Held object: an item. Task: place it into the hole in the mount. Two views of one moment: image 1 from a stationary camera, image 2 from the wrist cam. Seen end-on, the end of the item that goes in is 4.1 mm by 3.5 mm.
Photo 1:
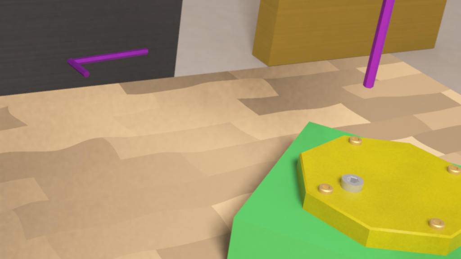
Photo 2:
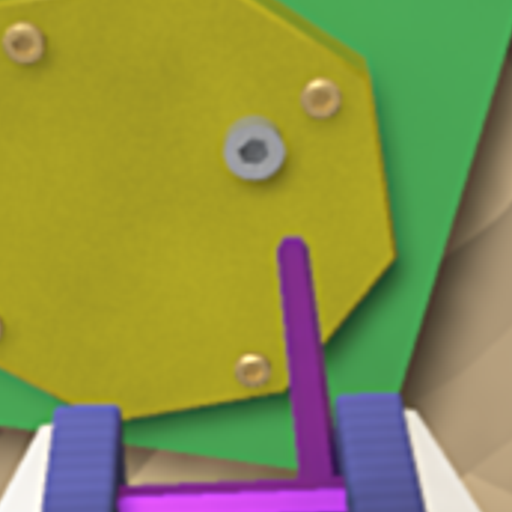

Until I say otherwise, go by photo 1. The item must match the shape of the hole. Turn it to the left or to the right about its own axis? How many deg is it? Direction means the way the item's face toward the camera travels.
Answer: Unclear from this view: probably between 29.0° left and 0.0°. I'd look again from closer, or from another side.
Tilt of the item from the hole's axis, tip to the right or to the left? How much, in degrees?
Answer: Left, 0.7°
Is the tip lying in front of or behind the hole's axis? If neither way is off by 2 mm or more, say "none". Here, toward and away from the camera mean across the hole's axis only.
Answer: In front
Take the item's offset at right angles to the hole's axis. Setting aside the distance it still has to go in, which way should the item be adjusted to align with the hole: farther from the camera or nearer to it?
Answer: Farther
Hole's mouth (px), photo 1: (352, 179)
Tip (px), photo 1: (367, 86)
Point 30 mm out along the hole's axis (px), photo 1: (368, 114)
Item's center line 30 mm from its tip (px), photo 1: (386, 11)
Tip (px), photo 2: (292, 248)
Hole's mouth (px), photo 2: (254, 152)
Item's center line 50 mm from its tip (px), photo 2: (319, 478)
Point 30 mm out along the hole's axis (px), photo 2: (262, 245)
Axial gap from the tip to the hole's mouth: 44 mm
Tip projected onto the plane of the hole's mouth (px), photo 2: (274, 108)
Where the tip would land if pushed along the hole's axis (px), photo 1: (344, 187)
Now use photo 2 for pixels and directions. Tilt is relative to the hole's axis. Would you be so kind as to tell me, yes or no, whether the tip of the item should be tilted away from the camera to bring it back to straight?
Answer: No
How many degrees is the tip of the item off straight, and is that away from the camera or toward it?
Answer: 2.6°, away from the camera
